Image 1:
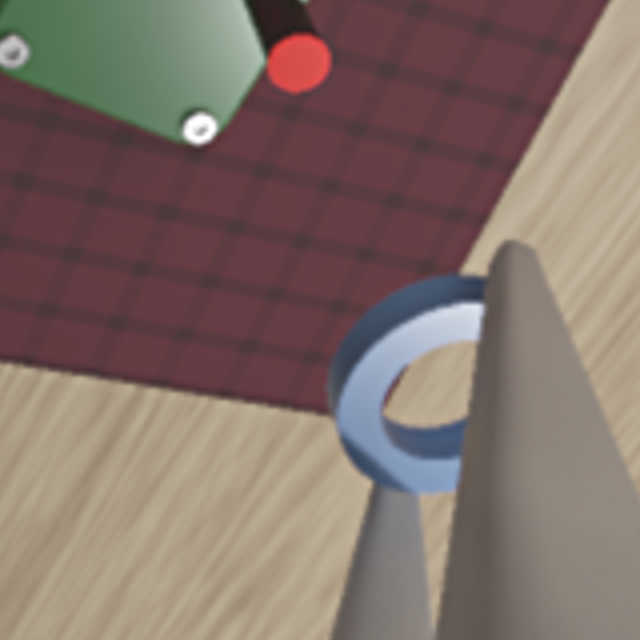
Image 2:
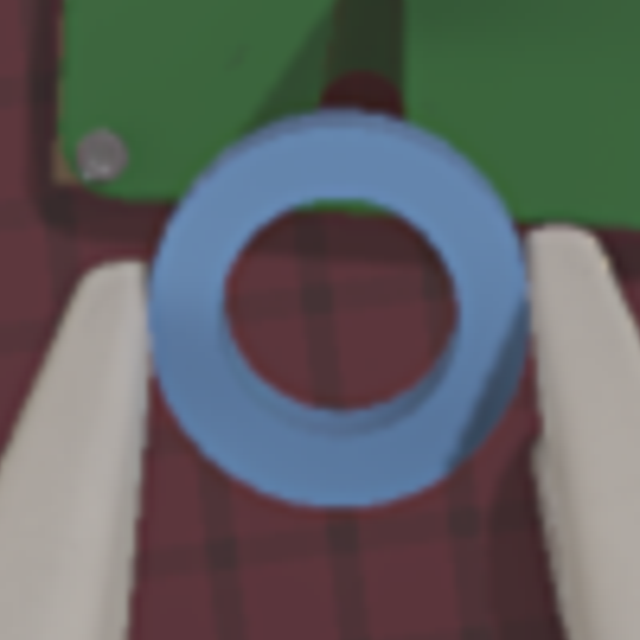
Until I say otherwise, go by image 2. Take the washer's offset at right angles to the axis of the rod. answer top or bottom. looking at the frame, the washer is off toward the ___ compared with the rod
top
